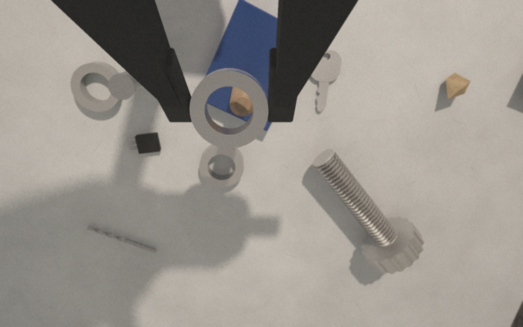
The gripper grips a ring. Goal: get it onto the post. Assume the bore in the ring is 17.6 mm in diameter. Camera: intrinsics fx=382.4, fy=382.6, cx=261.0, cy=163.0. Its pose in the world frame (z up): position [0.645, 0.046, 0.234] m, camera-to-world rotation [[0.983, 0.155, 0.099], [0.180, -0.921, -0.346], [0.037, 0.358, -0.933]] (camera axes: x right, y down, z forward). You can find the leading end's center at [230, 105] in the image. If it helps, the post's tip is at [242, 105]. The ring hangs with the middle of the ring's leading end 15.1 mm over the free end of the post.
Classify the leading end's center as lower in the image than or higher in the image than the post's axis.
higher
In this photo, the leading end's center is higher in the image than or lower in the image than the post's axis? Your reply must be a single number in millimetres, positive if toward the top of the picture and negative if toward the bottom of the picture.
3.0
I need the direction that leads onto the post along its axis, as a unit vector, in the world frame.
[0.00, 0.00, -1.00]
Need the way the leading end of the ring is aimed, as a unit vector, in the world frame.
[0.01, 0.00, -1.00]
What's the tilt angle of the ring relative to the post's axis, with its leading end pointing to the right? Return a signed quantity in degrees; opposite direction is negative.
0
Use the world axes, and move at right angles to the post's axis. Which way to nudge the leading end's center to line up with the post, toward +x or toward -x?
+x
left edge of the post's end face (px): [234, 105]
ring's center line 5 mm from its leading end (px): [229, 108]
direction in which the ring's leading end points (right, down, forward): [-0.03, -0.35, 0.93]
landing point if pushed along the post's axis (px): [231, 98]
